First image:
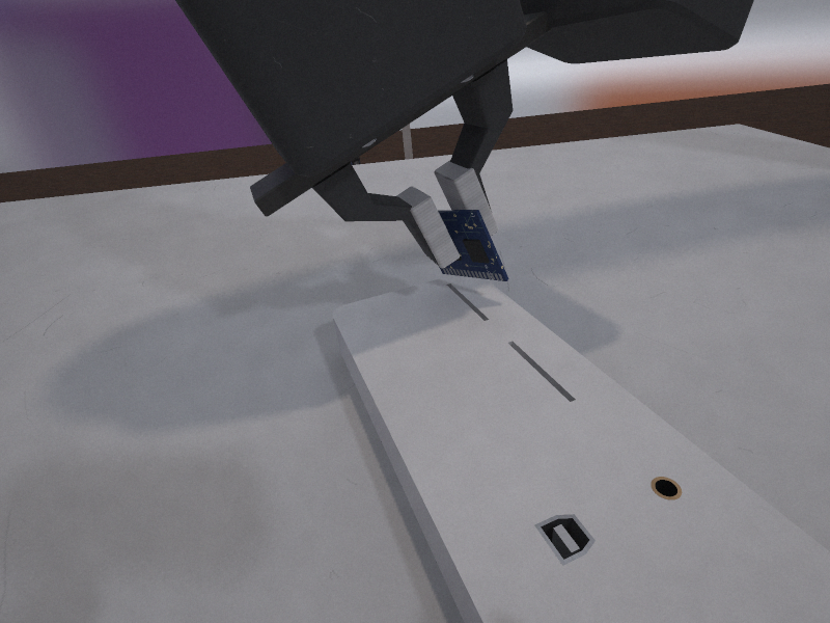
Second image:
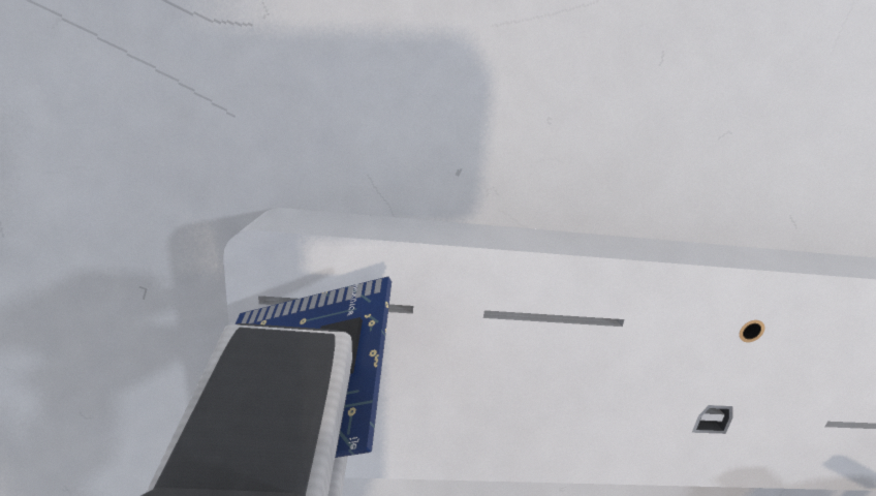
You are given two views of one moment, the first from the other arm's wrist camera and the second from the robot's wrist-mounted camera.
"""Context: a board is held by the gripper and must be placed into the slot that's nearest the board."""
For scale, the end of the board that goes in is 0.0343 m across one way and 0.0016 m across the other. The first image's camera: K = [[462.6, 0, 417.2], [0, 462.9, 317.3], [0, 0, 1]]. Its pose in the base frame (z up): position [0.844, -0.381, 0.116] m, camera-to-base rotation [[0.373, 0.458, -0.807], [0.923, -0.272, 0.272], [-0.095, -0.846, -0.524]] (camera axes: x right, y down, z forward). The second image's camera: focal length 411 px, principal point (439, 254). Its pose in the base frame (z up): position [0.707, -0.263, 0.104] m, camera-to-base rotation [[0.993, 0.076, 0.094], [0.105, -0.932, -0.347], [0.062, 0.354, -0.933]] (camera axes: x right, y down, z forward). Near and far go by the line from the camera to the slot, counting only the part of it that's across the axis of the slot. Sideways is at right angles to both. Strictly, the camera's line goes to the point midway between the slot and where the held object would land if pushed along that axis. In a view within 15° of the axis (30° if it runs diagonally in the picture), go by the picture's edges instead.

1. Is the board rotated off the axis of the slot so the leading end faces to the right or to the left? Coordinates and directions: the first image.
right

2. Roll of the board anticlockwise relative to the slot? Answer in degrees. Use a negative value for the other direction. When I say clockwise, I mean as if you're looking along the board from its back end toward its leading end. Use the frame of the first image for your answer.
25.6

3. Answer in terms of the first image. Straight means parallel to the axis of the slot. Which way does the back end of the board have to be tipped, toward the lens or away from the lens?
Away from the lens

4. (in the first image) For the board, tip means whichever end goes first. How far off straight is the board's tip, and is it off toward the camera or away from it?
9.0°, away from the camera

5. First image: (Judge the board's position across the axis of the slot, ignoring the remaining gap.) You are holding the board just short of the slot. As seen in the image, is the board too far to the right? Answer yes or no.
Yes

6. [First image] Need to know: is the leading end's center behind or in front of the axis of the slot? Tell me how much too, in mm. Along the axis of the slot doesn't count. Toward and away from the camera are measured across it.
5.8 mm behind

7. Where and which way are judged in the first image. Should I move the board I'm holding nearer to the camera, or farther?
I should move it nearer.

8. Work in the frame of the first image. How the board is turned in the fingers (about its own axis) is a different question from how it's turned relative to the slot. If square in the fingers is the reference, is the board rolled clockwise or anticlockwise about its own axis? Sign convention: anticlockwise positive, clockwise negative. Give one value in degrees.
25.6

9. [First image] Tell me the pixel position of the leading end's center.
(473, 276)

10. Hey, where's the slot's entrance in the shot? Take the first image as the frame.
(466, 300)

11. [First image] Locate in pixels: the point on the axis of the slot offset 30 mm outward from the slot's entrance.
(463, 232)

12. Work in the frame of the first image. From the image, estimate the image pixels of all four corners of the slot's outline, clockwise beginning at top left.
(446, 284), (450, 283), (489, 319), (484, 320)

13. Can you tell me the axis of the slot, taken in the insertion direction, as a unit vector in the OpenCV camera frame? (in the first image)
[0.10, 0.85, 0.52]

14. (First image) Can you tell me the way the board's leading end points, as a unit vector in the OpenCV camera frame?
[0.44, 0.69, 0.57]

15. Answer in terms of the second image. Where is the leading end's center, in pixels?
(313, 297)

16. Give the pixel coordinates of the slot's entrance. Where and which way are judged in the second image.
(337, 304)

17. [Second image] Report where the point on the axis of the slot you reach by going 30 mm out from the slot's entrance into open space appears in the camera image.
(305, 392)

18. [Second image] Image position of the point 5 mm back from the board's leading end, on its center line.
(307, 316)

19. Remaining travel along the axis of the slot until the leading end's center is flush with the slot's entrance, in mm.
8.1 mm

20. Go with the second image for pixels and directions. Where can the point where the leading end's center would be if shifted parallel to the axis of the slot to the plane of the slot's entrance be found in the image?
(321, 280)

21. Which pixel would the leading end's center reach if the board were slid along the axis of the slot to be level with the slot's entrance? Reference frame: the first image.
(474, 293)
